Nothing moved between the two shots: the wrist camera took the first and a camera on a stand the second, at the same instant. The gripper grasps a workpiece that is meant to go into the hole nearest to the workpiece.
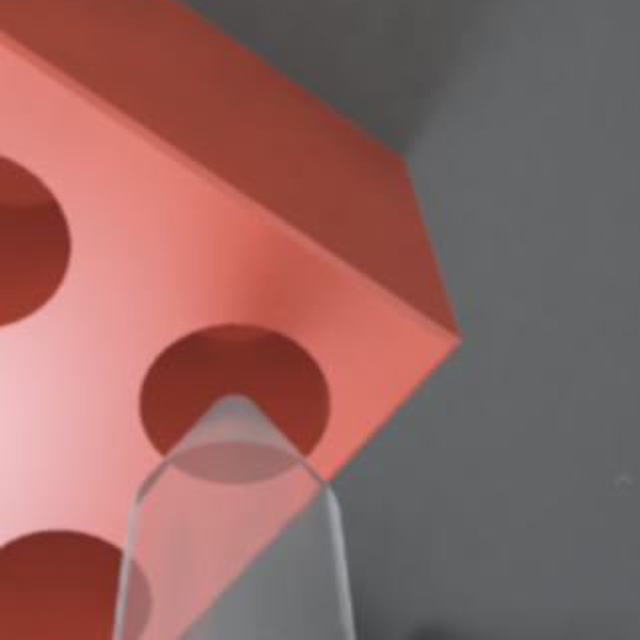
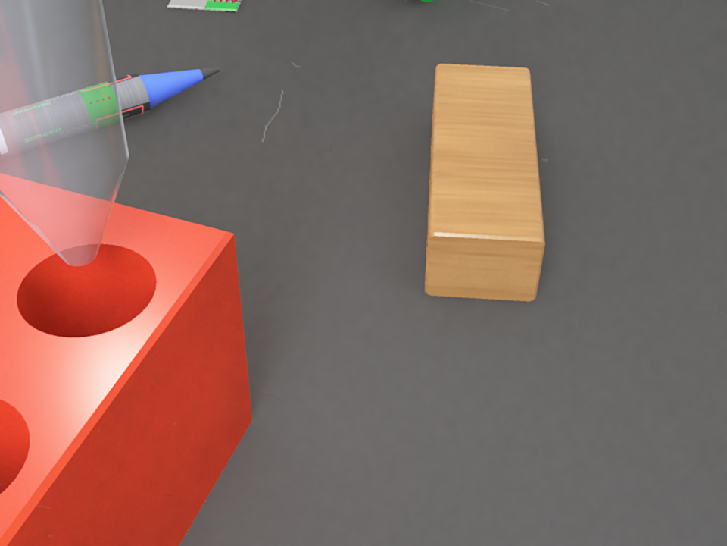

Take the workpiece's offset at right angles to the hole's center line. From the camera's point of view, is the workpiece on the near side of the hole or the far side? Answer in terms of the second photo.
The far side.
